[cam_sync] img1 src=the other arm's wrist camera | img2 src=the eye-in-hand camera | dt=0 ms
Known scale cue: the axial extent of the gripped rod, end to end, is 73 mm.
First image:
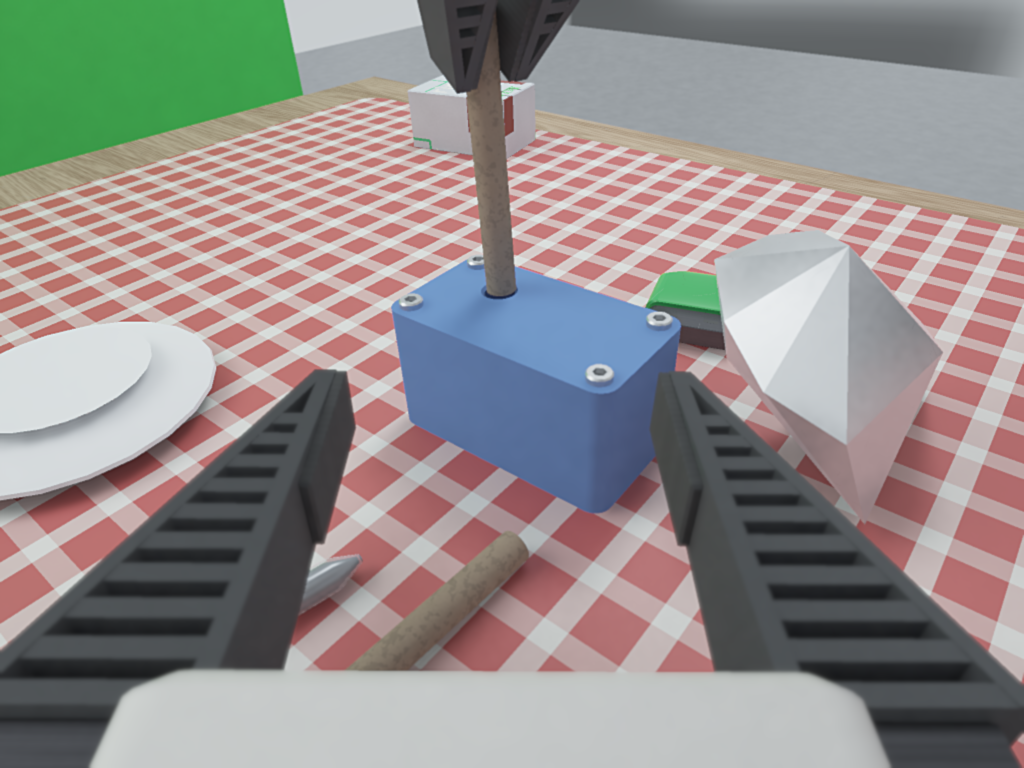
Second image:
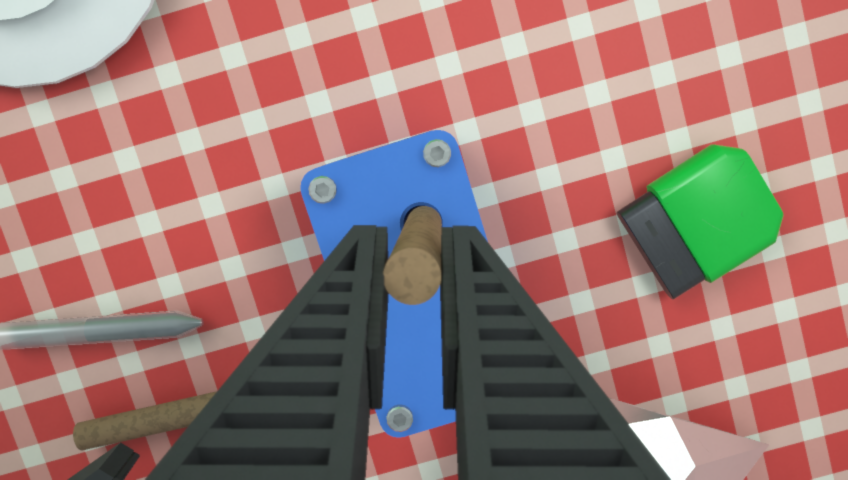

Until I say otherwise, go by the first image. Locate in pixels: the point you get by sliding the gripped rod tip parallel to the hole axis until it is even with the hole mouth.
(501, 289)

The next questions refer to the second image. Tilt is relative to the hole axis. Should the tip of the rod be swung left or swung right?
It should be swung left.

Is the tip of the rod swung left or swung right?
It's swung right.

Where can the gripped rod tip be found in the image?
(424, 223)

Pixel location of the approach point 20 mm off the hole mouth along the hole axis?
(421, 234)

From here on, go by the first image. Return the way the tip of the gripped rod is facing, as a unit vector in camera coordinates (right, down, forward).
[0.07, 0.80, 0.60]

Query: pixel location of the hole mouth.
(499, 290)

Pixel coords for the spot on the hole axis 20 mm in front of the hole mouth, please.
(495, 224)

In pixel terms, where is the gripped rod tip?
(501, 288)

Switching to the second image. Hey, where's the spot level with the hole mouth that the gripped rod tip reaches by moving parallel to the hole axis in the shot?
(424, 223)

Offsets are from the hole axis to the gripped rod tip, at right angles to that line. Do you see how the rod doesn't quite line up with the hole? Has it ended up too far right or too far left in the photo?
It's ended up too far right.

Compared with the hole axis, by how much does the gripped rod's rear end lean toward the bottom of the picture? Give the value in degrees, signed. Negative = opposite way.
-1

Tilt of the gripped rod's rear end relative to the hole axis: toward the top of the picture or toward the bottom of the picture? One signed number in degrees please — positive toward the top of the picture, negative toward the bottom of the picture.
1

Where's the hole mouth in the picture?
(421, 223)

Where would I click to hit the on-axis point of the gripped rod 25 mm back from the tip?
(421, 236)

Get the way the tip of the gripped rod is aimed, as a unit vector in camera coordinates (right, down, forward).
[0.03, -0.13, 0.99]

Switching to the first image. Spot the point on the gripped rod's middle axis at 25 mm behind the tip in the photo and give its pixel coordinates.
(494, 205)
